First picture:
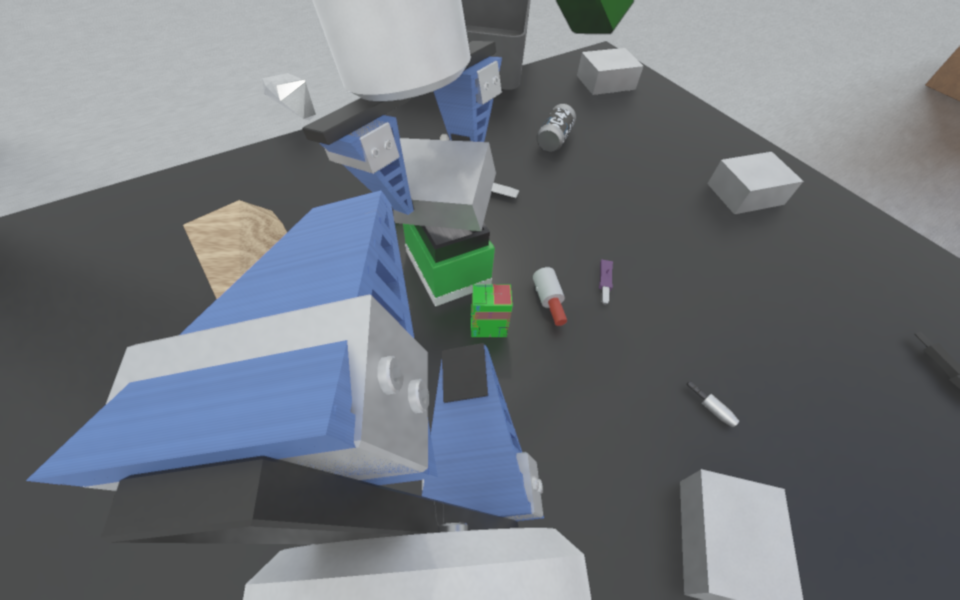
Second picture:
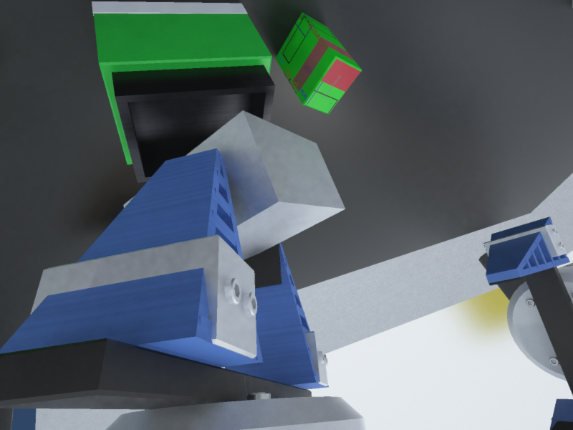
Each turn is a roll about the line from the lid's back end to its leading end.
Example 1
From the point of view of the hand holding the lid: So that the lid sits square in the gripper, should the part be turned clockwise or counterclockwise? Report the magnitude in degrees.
24° clockwise
